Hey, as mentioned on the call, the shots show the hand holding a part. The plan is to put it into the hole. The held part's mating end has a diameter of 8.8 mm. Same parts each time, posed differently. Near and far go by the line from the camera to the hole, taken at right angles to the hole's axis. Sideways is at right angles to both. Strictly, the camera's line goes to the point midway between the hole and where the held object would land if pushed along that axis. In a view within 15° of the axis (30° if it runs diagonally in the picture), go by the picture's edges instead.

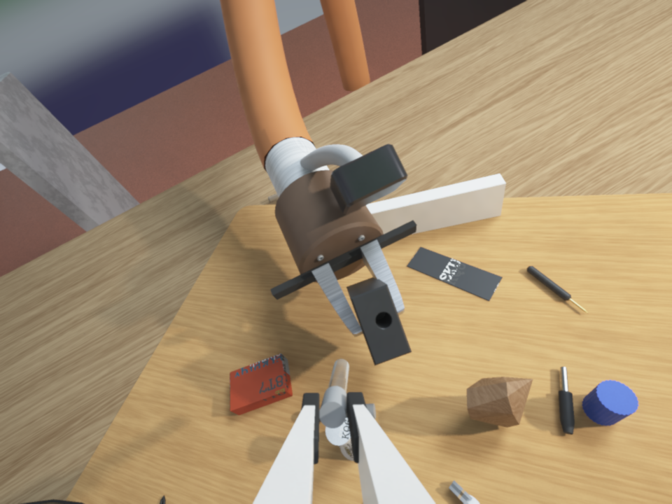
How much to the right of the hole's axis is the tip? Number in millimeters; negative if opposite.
-31.4

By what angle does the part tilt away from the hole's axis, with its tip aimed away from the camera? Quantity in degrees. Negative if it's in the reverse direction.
2

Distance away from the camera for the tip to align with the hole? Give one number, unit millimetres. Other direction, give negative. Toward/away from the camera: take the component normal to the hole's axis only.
-15.5

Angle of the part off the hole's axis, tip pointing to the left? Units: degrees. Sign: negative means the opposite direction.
-5

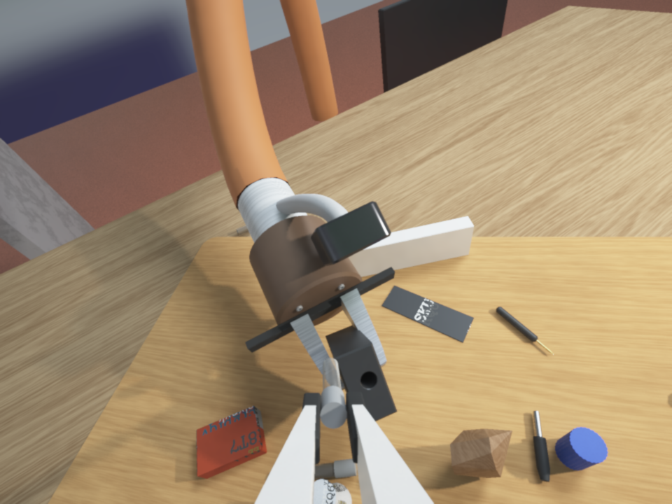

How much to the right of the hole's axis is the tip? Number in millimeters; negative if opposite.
-15.6

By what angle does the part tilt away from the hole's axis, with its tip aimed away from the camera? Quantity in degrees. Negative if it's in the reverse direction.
-1

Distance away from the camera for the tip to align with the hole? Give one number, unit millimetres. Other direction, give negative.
18.9

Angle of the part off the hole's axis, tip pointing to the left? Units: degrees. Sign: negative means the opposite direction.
-6

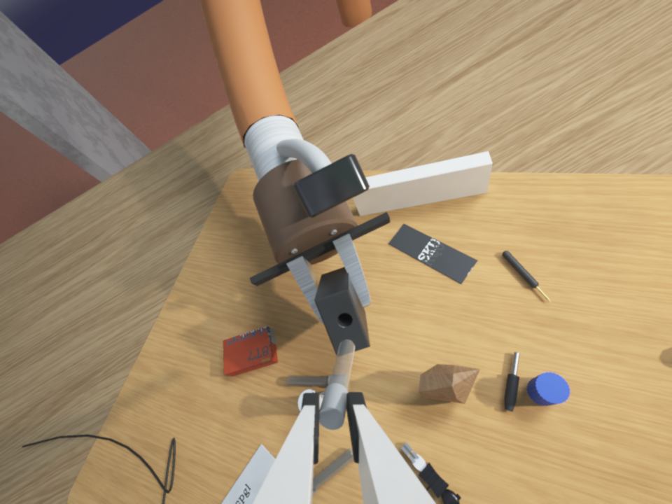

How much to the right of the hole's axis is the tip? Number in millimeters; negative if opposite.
1.6

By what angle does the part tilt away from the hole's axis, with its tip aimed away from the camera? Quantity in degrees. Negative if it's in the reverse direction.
-2

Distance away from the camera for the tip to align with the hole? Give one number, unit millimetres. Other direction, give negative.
-2.1

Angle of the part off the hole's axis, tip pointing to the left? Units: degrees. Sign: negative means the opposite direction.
-7

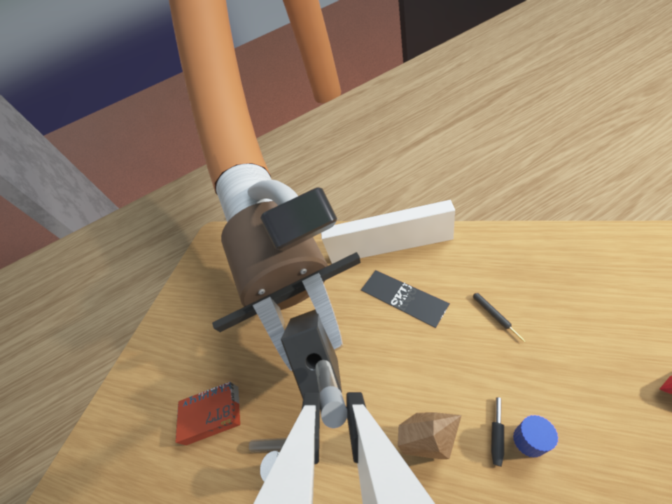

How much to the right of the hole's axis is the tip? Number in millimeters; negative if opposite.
5.6

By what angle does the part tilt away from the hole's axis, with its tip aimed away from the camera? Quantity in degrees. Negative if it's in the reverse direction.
2

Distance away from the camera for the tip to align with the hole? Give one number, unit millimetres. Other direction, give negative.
0.5

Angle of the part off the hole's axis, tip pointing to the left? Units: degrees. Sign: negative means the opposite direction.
5

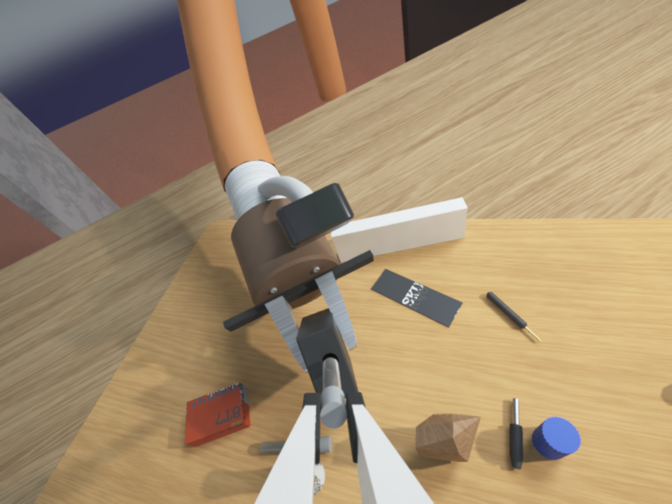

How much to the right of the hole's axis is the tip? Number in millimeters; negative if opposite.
0.0

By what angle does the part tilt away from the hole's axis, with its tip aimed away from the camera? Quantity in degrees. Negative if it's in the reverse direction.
0

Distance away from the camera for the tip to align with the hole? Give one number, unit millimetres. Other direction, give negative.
0.0

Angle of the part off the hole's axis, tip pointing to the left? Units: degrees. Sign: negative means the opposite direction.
0

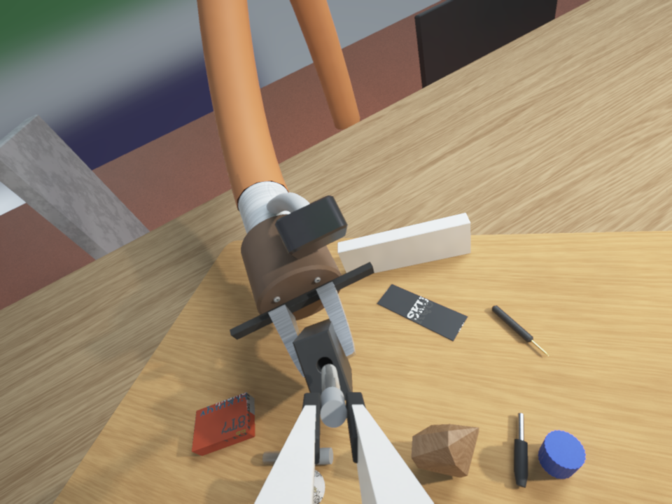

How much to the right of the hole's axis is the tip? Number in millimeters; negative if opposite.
3.2

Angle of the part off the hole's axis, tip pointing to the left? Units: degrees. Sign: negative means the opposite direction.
5
